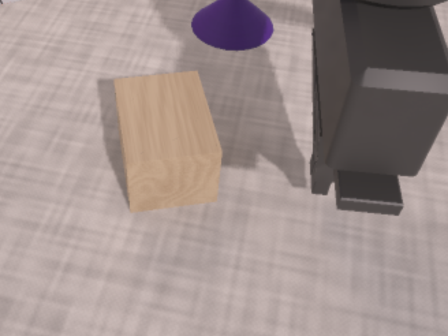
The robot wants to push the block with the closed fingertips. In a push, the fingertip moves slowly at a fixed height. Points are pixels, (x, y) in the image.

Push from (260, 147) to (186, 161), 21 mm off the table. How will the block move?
It slides, and turns clockwise by about 25° (seen from above).
